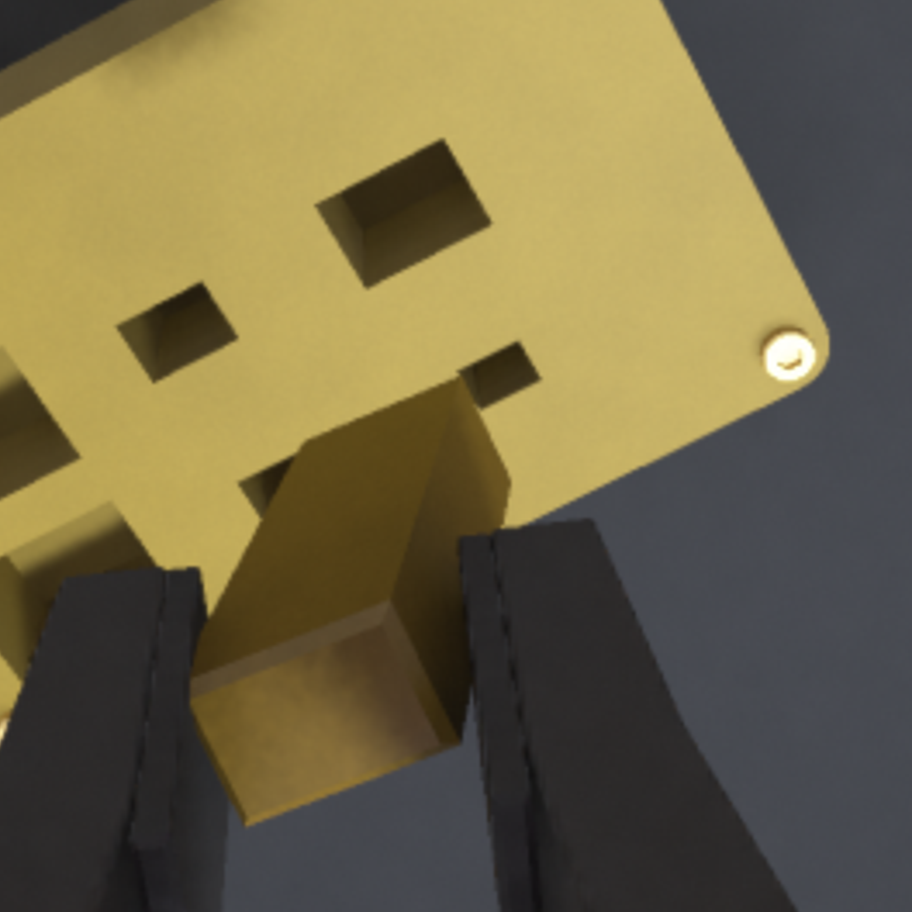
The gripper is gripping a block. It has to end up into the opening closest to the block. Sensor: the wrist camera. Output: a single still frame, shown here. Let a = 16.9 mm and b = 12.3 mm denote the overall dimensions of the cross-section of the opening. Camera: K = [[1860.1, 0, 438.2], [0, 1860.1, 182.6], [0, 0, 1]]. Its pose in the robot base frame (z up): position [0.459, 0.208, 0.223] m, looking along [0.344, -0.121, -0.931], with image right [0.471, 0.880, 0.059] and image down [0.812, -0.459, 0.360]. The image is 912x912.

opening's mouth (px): (404, 214)
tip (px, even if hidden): (408, 457)
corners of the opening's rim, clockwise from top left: (314, 205), (443, 137), (493, 224), (365, 290)
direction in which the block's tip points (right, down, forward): [0.11, -0.20, 0.97]
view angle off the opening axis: 22°
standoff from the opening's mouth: 64.8 mm
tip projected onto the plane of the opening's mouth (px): (383, 175)

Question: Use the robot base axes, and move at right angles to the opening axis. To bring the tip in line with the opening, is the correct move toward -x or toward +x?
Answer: +x

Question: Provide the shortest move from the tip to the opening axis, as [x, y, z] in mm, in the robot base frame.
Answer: [5.4, -0.2, 0.0]

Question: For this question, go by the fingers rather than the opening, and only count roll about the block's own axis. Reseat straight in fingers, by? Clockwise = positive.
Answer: +19°

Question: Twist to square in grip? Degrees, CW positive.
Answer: +19°

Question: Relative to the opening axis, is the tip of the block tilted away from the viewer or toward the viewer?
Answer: away

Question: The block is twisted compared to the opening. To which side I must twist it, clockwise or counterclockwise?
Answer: Counterclockwise

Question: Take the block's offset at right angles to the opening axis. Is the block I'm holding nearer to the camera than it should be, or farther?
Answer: It's nearer than it should be.

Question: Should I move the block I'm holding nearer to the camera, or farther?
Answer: I should move it farther.

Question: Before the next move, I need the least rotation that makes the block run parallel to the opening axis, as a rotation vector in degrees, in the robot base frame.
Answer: [-4, 13, 0]

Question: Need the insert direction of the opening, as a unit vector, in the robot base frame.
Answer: [0.00, 0.00, -1.00]

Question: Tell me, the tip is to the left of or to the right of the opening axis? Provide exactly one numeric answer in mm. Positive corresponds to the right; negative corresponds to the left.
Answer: -1.9

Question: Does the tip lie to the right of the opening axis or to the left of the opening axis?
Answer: left
